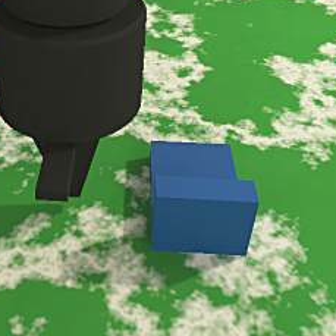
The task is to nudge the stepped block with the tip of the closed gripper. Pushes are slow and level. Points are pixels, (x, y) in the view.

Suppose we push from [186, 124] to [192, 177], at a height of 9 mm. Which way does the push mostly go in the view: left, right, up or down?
down

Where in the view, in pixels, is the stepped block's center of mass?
[196, 196]

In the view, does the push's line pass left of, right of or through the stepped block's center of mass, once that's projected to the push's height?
Through it

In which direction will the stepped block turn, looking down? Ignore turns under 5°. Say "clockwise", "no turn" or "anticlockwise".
no turn
